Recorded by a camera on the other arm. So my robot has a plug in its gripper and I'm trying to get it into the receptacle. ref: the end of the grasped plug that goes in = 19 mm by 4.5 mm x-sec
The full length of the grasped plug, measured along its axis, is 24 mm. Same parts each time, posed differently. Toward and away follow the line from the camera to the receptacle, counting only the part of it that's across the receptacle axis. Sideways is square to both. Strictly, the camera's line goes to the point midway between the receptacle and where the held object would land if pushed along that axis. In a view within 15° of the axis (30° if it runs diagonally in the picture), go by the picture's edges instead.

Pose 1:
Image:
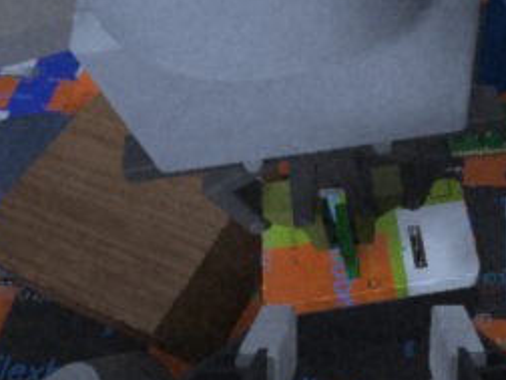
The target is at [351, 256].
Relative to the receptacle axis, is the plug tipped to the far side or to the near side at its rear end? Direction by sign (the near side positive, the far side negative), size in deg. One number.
0

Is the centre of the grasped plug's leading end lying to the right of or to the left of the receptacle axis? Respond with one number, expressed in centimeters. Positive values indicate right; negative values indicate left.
0.0

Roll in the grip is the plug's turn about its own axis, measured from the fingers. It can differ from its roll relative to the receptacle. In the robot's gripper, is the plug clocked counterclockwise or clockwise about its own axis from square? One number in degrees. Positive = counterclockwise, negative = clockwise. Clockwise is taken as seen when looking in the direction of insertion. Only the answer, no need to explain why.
0

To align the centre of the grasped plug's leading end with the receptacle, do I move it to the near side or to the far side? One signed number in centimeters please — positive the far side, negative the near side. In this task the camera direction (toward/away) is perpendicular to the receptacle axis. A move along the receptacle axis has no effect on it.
0.0

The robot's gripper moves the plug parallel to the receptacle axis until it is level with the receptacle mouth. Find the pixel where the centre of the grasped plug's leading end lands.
[351, 256]

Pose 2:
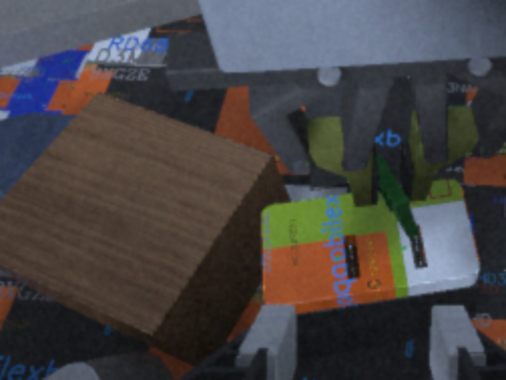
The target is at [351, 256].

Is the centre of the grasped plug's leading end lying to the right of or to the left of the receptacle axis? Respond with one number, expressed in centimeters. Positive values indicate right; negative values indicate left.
2.1

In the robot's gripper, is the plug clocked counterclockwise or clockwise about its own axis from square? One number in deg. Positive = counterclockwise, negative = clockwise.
18

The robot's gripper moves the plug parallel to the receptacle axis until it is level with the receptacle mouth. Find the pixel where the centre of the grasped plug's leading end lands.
[404, 248]

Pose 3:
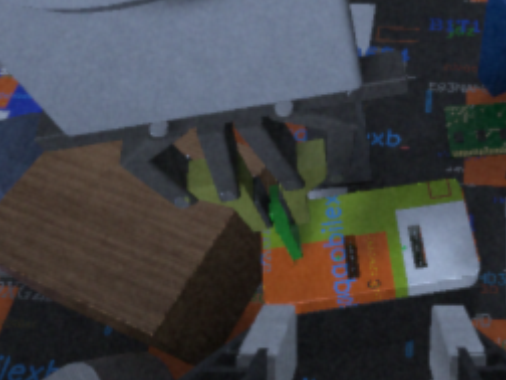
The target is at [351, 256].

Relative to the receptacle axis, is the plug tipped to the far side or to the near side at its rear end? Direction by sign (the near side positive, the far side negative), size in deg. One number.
-4

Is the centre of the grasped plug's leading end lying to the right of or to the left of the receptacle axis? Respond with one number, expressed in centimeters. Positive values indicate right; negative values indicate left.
-1.9

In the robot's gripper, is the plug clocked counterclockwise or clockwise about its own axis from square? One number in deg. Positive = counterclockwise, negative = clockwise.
5

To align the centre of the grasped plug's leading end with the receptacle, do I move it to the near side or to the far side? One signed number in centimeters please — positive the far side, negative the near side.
-1.5

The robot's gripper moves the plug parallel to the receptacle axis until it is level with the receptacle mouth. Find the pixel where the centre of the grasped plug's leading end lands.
[295, 241]

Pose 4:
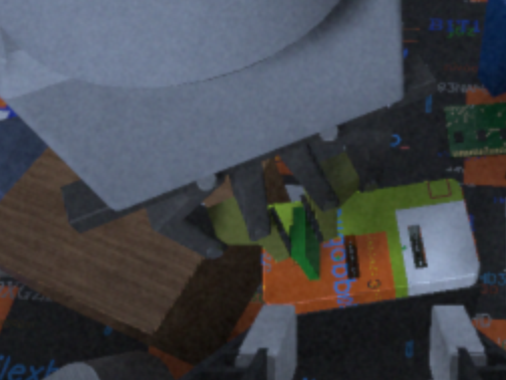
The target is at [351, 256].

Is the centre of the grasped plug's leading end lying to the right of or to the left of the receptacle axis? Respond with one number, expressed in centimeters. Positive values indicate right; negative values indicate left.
-1.4

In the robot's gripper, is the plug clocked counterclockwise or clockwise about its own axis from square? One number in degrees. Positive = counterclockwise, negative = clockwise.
-22

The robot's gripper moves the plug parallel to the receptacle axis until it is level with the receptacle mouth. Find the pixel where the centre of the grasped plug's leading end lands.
[315, 259]

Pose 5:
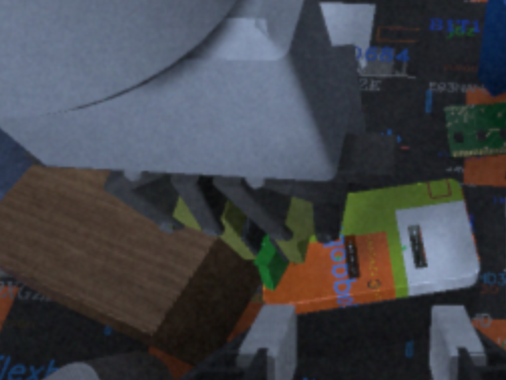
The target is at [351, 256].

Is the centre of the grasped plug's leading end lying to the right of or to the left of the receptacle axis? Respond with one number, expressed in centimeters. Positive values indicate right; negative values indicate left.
-2.8

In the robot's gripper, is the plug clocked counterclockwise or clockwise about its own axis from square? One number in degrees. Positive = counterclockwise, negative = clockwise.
-13

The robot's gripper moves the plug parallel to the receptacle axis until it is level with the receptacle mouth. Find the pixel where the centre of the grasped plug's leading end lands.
[281, 270]
